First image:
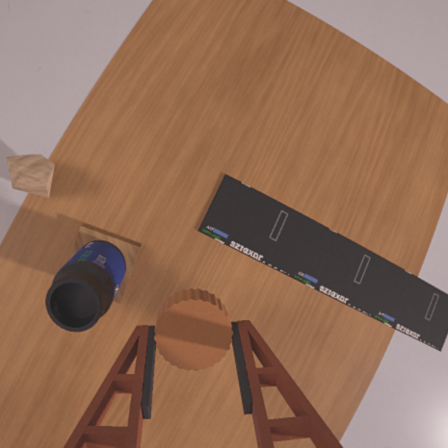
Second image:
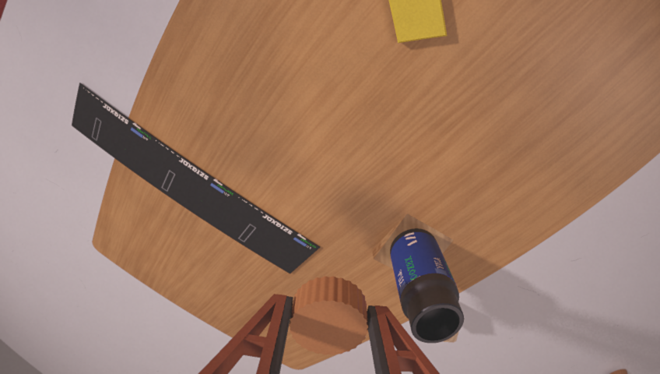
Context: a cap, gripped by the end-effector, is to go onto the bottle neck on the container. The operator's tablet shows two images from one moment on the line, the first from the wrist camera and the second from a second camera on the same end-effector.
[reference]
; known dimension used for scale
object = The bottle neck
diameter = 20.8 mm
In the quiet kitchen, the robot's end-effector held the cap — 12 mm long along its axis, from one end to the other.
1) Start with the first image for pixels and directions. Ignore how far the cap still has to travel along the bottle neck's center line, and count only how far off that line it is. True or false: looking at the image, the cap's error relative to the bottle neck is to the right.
True
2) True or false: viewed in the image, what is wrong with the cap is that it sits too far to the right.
True
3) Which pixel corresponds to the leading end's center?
[192, 322]
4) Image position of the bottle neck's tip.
[73, 305]
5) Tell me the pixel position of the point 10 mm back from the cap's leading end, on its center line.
[193, 333]
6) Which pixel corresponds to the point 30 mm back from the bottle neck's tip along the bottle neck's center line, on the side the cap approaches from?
[49, 340]
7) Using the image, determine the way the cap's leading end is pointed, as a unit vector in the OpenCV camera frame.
[0.00, -0.13, 0.99]
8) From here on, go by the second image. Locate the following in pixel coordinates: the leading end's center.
[329, 305]
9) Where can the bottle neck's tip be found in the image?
[438, 324]
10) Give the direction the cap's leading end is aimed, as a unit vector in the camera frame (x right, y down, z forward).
[0.03, -0.39, 0.92]
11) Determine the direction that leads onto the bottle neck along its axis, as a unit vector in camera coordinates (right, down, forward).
[0.02, -0.37, 0.93]
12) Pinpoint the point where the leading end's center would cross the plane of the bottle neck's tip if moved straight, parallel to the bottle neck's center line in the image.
[329, 301]
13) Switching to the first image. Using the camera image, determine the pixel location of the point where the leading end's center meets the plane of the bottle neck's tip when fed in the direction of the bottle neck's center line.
[192, 320]
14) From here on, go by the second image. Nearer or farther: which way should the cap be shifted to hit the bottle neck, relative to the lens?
Farther
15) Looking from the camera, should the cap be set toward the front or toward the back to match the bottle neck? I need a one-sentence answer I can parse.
It should be set toward the back.
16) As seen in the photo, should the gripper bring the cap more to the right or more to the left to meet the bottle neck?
It should bring it more to the right.
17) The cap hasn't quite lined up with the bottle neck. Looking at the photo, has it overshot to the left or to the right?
It has overshot to the left.
